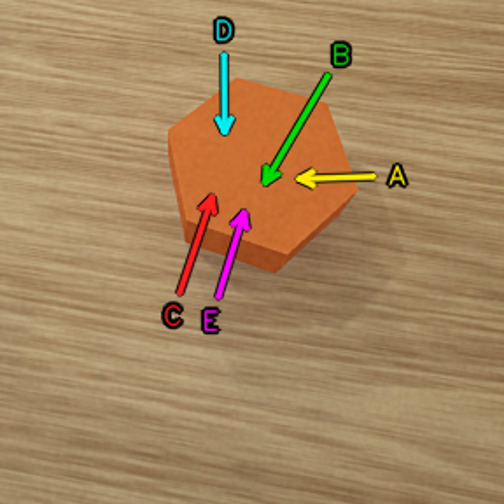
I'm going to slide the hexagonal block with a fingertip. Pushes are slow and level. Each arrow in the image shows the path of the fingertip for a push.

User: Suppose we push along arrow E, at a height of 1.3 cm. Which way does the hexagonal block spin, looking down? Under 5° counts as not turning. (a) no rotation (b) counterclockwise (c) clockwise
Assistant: a
